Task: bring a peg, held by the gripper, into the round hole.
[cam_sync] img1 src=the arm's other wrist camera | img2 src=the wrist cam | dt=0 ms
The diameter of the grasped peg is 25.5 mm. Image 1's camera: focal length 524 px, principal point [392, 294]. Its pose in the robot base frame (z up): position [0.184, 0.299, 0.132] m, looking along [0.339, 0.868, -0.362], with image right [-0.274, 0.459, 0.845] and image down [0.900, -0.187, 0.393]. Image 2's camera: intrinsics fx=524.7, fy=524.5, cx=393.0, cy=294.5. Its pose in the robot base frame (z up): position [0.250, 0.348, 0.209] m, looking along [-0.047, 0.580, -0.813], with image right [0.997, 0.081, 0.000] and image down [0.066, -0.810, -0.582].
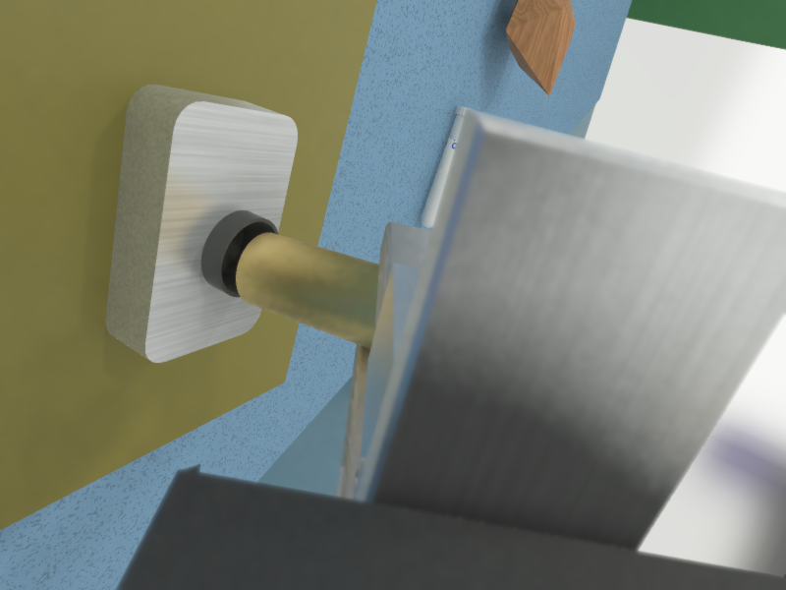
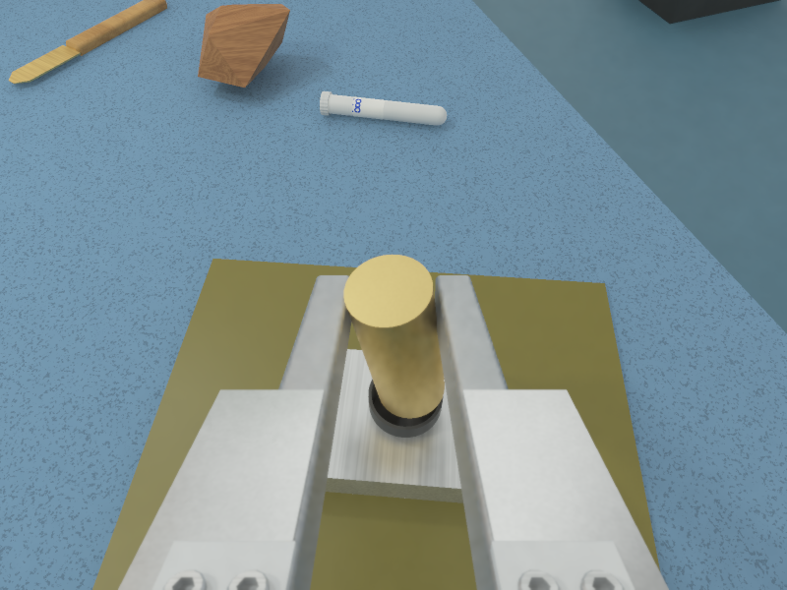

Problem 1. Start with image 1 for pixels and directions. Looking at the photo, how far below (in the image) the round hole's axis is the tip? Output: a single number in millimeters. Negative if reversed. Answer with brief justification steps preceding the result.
Tip at [263, 269], round hole at [250, 258]
Gap along the axis ≈ 5.4 mm
Pushed straight in, it lands at [251, 263]
Its miss has a component of 4.2 px down in the image
Scale that way ≈ 2.91 px/mm
Offset = 4.2 / 2.91 = 1.4 mm
=> +1.4
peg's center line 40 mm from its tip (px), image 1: [362, 301]
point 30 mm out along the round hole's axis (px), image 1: [320, 292]
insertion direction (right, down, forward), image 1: [-0.85, -0.39, 0.36]
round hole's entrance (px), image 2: [405, 393]
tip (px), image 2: [411, 386]
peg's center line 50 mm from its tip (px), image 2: [393, 314]
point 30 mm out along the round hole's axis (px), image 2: [407, 356]
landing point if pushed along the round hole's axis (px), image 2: [410, 392]
